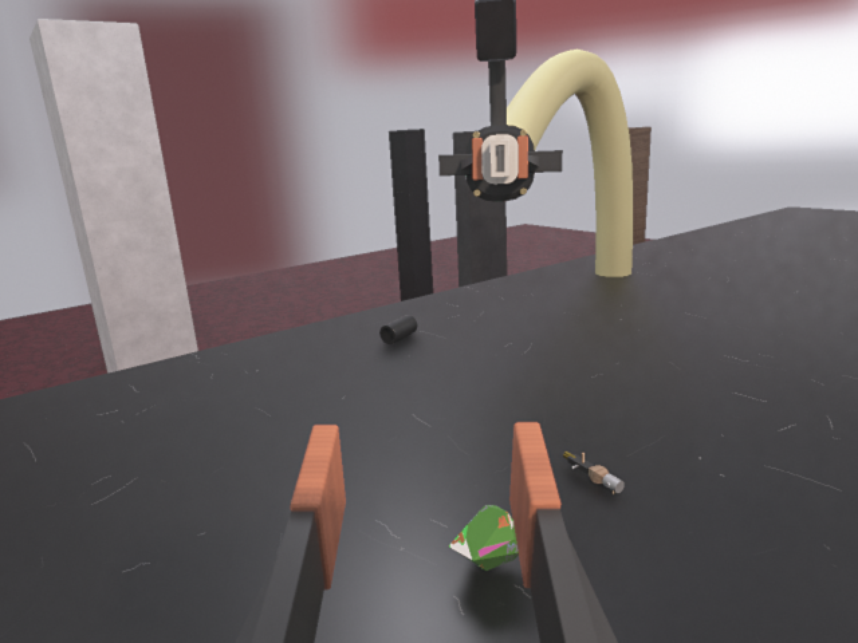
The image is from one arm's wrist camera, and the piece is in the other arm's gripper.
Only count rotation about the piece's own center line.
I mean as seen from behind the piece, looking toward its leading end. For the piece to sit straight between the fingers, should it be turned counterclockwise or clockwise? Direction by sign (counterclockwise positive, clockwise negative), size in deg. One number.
0.0
